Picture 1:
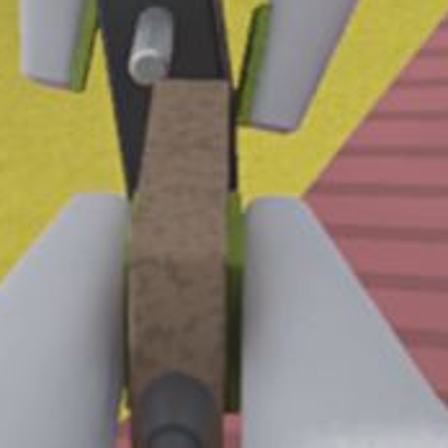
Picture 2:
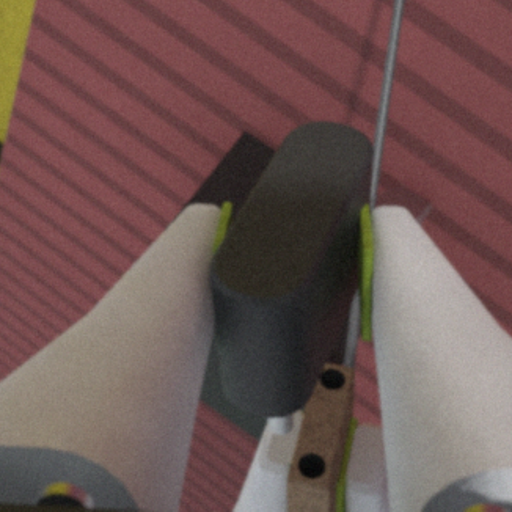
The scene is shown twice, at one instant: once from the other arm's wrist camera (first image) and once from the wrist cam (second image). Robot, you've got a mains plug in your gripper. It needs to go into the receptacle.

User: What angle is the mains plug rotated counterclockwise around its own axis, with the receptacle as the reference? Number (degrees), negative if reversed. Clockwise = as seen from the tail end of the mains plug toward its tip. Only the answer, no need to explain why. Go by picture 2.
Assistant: -8
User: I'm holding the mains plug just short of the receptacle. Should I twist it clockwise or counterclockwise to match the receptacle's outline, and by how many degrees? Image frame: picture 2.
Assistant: Counterclockwise, 8 degrees.
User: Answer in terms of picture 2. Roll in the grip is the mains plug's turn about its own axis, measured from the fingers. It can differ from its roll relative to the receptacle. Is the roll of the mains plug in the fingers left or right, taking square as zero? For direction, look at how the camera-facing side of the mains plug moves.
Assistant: left
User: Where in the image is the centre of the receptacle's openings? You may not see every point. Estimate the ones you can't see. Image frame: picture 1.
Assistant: (191, 196)
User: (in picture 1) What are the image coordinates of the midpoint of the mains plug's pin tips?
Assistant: (160, 146)
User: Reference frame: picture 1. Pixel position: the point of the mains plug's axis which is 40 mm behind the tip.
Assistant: (174, 39)
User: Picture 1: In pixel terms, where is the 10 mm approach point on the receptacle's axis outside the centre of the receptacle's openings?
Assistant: (194, 160)
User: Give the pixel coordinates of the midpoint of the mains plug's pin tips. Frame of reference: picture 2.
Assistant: (300, 382)
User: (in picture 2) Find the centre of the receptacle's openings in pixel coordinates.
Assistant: (322, 420)
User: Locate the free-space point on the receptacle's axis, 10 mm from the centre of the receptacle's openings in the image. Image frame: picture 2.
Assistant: (322, 388)
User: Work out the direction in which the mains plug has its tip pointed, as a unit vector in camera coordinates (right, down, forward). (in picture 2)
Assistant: [0.08, 0.78, 0.63]
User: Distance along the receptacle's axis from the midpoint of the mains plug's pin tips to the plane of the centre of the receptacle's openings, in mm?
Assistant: 12 mm
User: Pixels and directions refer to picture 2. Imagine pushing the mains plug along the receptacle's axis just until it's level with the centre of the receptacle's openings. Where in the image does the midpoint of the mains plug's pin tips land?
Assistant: (301, 420)
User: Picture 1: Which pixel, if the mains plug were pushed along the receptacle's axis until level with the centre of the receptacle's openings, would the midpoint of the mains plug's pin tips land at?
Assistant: (155, 187)
